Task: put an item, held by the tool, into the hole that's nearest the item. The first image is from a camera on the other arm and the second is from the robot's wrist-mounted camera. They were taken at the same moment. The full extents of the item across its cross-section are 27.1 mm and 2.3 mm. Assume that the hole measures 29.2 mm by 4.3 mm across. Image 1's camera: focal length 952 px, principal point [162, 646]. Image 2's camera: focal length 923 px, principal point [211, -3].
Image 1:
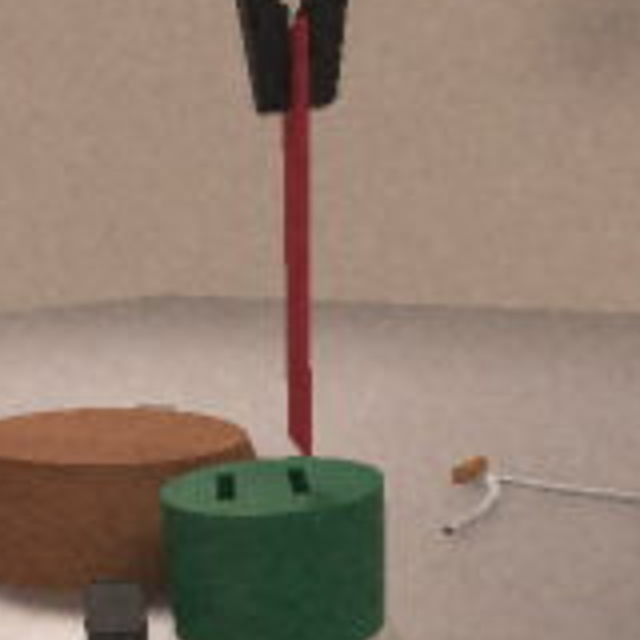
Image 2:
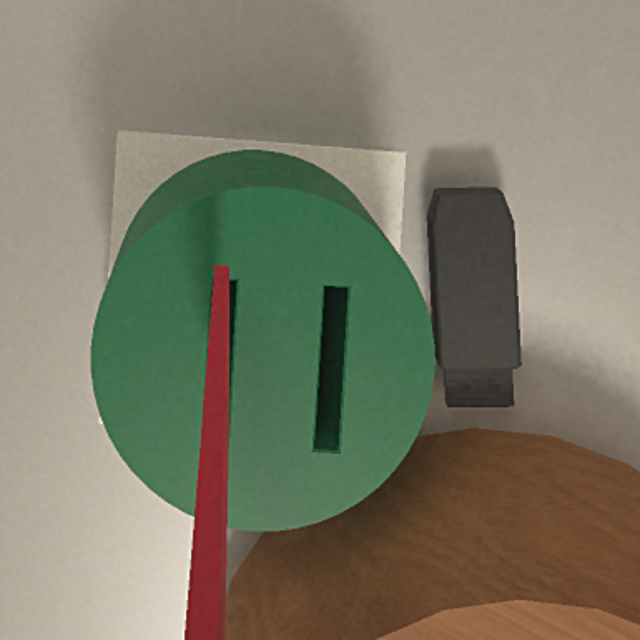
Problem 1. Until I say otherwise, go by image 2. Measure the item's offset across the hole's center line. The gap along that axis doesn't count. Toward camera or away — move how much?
6.9 mm away from the camera.

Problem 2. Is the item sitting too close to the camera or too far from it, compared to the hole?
Too close

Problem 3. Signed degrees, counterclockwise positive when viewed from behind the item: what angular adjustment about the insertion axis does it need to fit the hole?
-3.6

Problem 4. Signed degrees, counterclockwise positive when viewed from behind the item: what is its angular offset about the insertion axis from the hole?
+3.6

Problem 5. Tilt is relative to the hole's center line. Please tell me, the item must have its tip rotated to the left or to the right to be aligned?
To the left.
